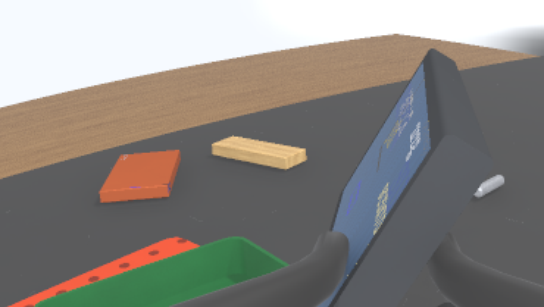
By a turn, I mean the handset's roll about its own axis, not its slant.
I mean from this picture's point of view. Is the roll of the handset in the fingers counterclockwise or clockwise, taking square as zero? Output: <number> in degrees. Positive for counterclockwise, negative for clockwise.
-31
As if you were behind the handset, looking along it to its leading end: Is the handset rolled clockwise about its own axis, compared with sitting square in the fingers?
Yes
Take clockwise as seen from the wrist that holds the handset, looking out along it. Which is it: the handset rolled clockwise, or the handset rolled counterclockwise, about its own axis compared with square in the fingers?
Clockwise
